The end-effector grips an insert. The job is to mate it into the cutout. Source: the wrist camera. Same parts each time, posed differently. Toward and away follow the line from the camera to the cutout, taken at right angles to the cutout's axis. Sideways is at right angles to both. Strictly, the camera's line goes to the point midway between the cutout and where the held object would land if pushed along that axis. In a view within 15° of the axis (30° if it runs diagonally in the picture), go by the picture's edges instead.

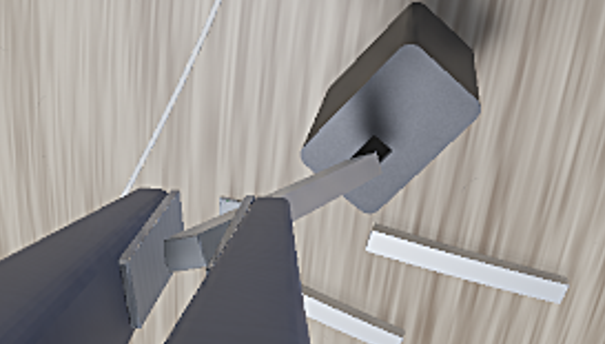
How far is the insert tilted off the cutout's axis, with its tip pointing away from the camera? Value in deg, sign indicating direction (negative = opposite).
10

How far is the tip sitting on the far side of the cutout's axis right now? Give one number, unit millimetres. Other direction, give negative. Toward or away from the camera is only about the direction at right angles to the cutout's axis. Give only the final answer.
-2

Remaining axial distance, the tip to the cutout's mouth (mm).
11 mm

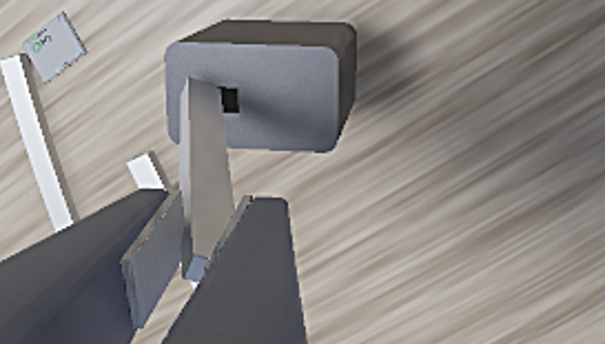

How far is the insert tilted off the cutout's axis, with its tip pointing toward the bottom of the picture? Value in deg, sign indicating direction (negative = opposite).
-11

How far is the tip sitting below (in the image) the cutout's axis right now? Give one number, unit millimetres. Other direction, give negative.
-3

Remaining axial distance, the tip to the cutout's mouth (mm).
3 mm

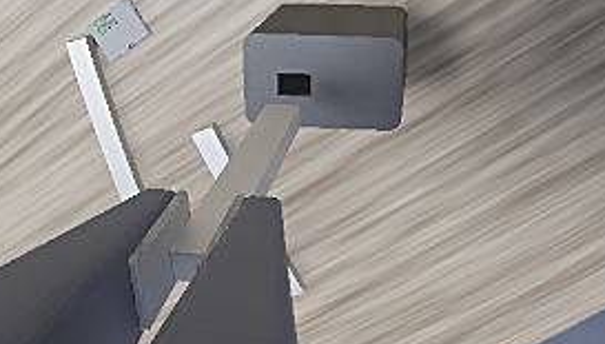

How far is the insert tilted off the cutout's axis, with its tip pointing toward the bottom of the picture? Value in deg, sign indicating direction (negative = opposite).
0

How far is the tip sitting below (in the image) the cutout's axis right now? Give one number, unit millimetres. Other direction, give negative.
1

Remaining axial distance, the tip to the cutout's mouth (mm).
23 mm

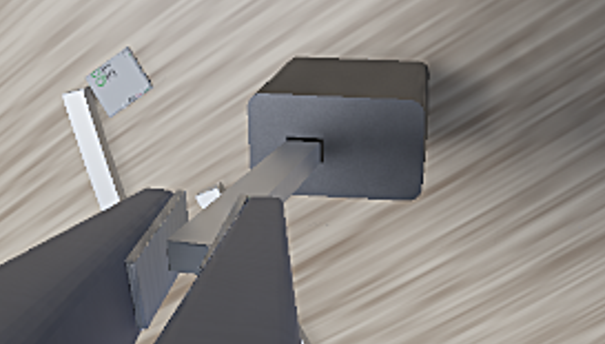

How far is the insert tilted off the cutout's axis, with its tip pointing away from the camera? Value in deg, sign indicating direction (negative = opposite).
3

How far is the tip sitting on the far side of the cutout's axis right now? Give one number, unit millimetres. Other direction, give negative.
0

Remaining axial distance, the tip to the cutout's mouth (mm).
2 mm

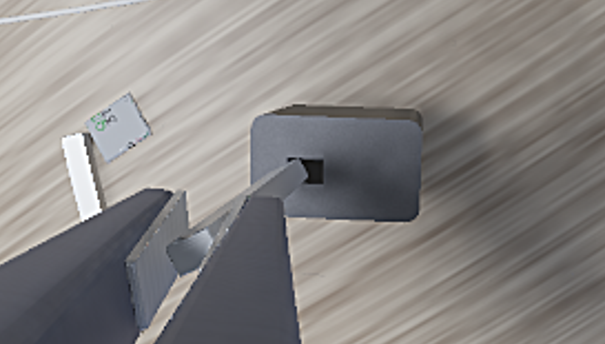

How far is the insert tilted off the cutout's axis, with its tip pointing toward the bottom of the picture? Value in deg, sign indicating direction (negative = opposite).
-1

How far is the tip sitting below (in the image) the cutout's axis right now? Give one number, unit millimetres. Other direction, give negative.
0

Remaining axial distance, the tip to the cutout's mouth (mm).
Unclear from nearly end-on: probably 0 to 13 mm. A side view would help.

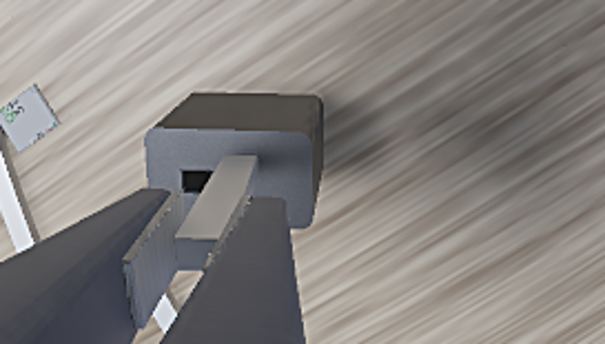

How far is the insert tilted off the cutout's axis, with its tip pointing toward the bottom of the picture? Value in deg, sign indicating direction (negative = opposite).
6

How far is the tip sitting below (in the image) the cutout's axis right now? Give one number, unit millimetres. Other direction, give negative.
-6

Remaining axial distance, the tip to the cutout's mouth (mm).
3 mm

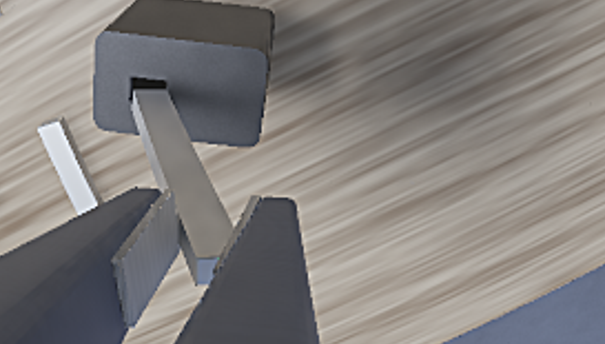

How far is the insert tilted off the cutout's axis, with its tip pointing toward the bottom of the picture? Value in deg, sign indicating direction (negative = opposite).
-4

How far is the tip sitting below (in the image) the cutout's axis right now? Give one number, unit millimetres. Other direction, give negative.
0

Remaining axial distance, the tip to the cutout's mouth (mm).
6 mm

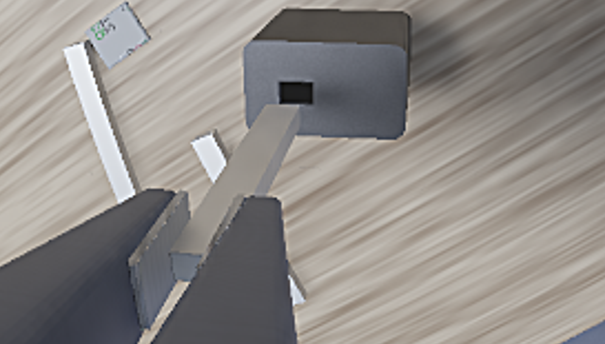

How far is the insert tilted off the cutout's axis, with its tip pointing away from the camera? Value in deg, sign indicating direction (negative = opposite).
0

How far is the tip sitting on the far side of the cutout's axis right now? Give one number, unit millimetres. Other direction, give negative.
0

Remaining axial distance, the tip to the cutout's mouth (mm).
18 mm
